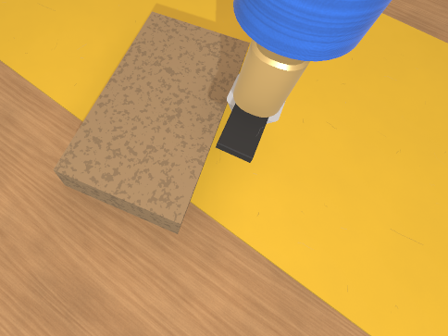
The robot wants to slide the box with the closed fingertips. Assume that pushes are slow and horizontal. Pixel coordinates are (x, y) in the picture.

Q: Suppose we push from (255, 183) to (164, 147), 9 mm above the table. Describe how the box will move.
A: It slides, and turns clockwise by about 15° (seen from above).
